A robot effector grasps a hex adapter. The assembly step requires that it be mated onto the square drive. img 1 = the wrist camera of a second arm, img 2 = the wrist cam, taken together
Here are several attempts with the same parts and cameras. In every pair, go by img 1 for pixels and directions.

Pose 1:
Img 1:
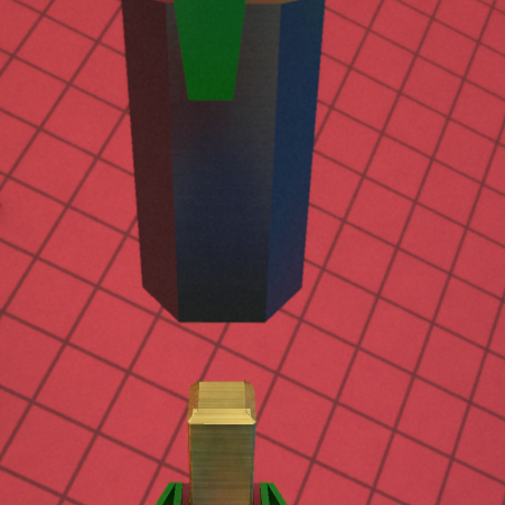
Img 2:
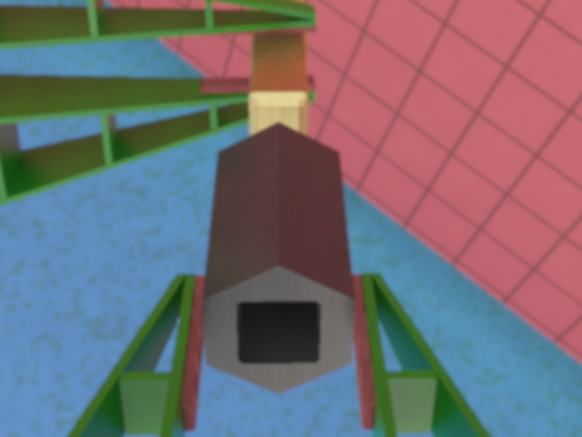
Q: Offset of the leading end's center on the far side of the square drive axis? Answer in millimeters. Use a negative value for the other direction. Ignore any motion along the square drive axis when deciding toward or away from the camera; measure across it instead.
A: 0
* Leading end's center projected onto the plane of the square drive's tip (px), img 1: [221, 394]

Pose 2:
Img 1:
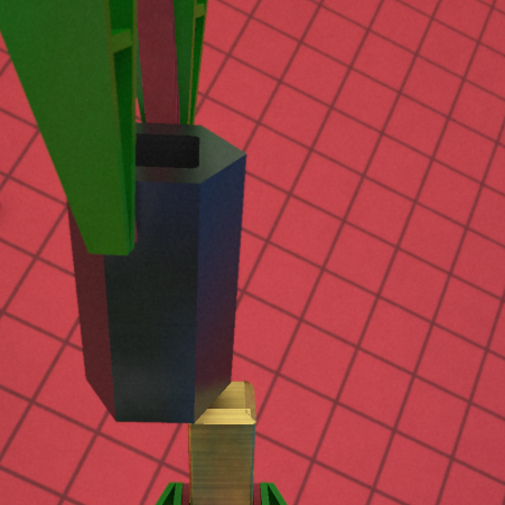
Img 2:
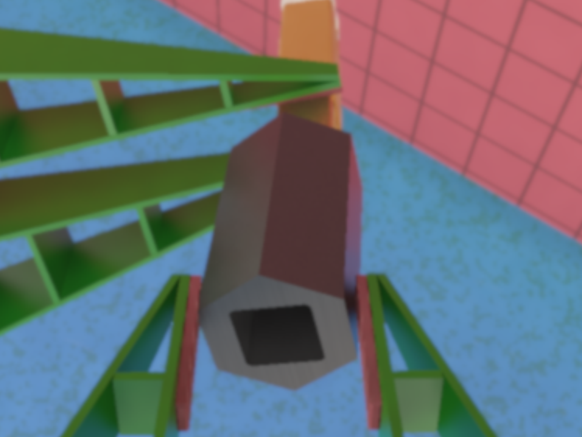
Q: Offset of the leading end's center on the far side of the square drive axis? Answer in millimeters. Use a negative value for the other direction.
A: 1
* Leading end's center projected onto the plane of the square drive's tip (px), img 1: [159, 393]

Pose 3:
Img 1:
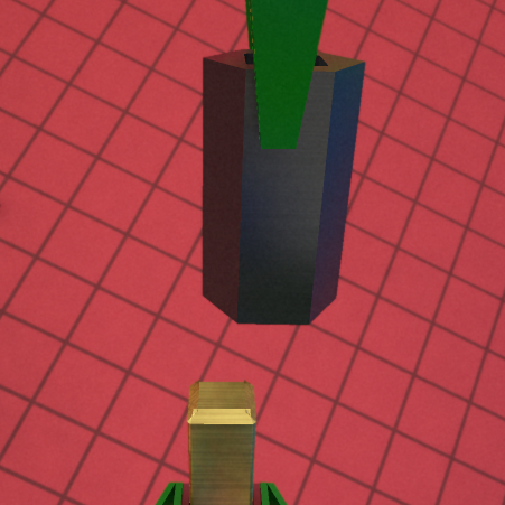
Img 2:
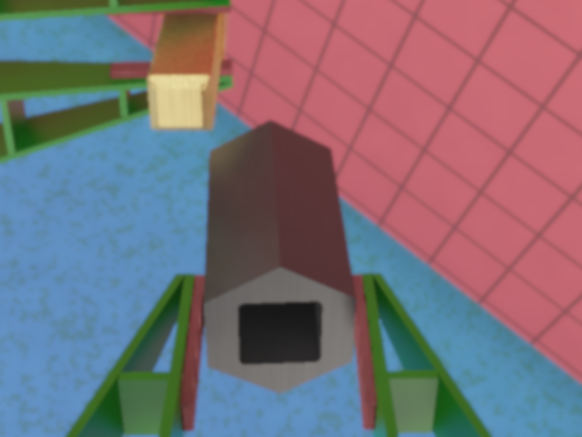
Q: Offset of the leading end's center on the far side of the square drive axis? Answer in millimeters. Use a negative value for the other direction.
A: 19
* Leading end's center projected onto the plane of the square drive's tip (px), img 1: [266, 344]

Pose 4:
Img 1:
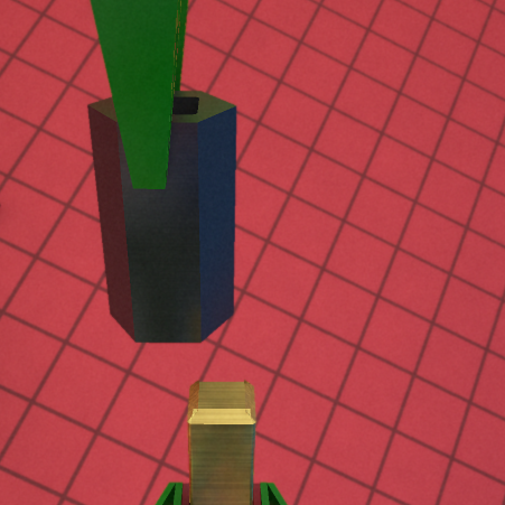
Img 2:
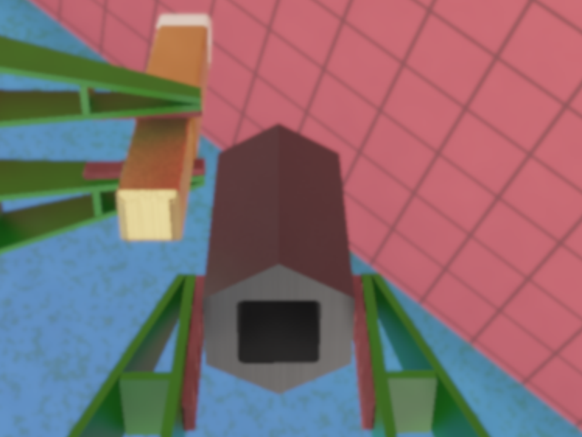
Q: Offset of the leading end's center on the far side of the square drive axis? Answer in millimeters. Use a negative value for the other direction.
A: 27
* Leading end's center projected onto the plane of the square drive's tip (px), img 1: [172, 323]

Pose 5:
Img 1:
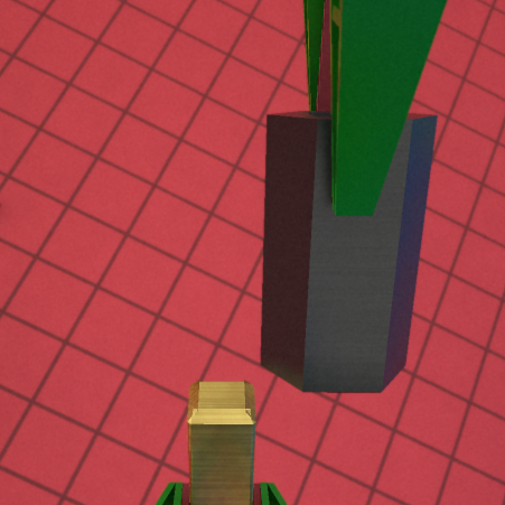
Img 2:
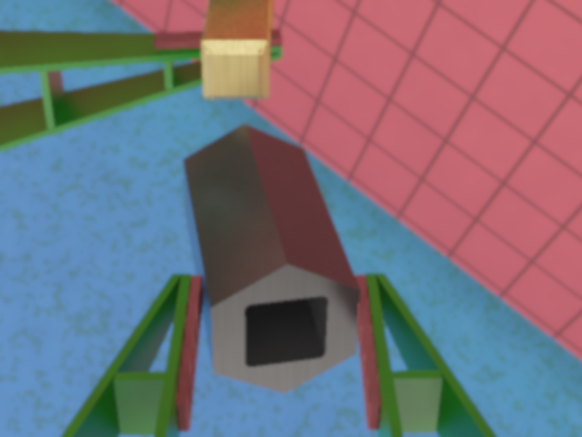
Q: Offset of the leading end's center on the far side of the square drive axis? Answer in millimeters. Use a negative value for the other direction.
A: 3
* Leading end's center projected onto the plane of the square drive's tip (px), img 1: [329, 390]

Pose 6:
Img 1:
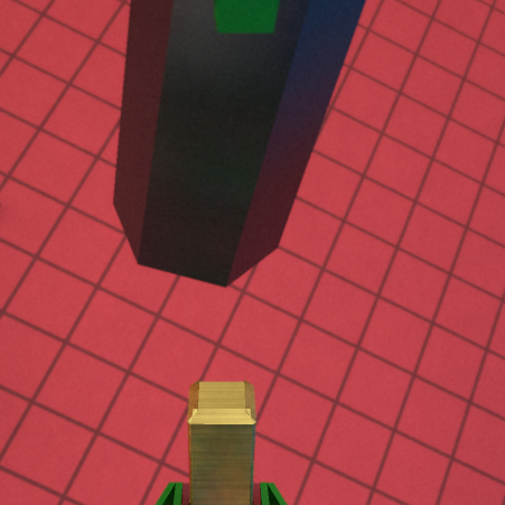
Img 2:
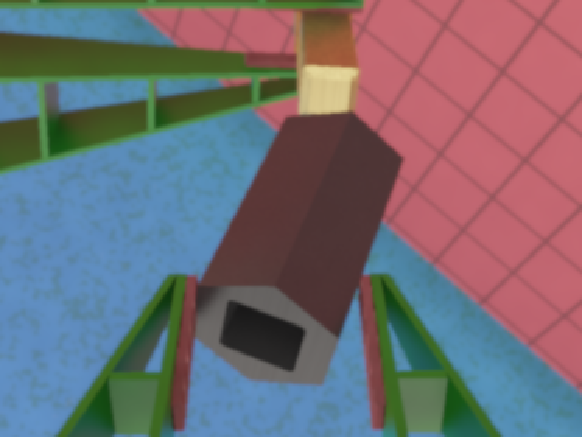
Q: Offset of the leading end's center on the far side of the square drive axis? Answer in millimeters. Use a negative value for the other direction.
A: 0
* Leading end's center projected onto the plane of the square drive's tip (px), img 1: [199, 395]
